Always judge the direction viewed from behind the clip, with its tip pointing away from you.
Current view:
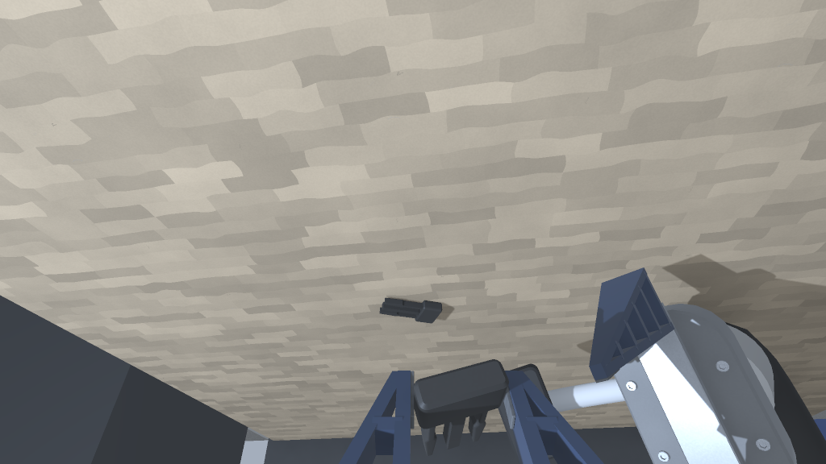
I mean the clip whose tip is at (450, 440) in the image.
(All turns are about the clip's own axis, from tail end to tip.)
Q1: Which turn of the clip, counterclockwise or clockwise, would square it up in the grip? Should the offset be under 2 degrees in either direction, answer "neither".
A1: clockwise
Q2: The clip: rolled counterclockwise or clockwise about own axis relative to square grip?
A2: counterclockwise
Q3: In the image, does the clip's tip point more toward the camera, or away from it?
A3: away
